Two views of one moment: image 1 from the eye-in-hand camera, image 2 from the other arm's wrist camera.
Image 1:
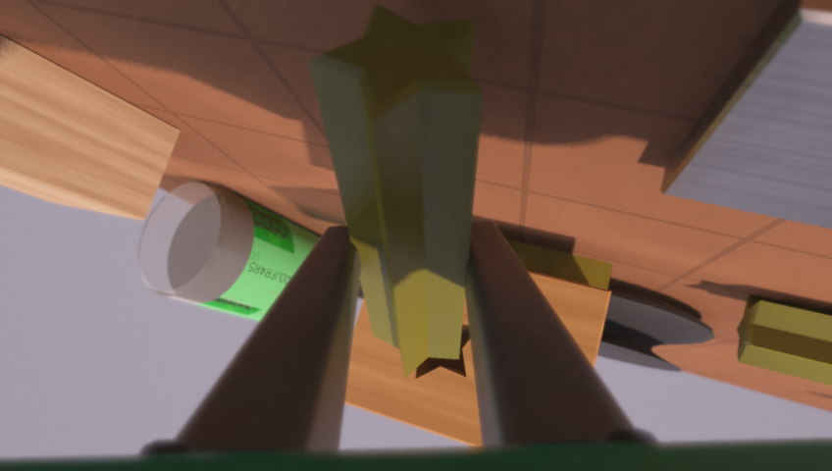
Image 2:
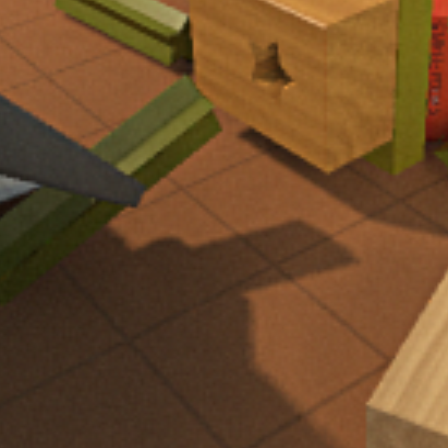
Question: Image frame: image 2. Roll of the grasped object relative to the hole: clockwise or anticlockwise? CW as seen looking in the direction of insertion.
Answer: anticlockwise
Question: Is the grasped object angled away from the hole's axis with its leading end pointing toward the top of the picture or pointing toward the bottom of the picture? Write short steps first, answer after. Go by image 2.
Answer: Leading end at (201, 99)
50 mm back along its center line: (61, 210)
If it were straight, that would be at (47, 168)
The difference has a component of 45.3 px toward the bottom of the picture
At about 3.79 px/mm, that's 45.3 / 3.79 = 12.0 mm
Its rear end leans asin(12.0 / 50) = 14° that way, so its leading end points toward the top of the picture
Final answer: up
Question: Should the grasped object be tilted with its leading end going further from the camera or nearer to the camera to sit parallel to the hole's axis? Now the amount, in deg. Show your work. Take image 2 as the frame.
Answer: If it were straight, the grasped object would be seen about 61° from end-on
It's seen about 77° from end-on
Its rear end leans 77 - 61 = 16° further from the camera, so its leading end points nearer to the camera
Final answer: 16 degrees further
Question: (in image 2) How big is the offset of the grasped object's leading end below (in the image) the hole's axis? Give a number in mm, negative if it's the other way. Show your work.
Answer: Leading end at (201, 99), hole at (269, 70)
Gap along the axis ≈ 25.1 mm
Pushed straight in, it lands at (269, 69)
Its miss has a component of 1.0 px toward the top of the picture
Scale that way ≈ 3.42 px/mm
Offset = 1.0 / 3.42 = 0.3 mm
Final answer: -0.3
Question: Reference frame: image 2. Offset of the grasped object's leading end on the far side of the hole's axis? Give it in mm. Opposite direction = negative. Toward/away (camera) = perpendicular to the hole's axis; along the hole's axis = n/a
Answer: -0.2
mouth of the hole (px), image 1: (439, 342)
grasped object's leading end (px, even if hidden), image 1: (419, 335)
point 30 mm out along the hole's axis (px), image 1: (415, 332)
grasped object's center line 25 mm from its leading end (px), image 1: (416, 283)
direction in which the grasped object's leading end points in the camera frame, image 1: [0.03, 0.54, 0.84]
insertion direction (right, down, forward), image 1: [0.21, 0.25, 0.94]
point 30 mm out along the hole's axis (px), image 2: (188, 107)
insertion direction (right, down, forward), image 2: [0.78, -0.39, 0.49]
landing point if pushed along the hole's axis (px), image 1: (439, 343)
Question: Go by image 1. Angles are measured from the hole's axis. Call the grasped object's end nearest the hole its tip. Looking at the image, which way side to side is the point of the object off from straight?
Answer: Left
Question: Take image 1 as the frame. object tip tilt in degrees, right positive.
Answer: -10
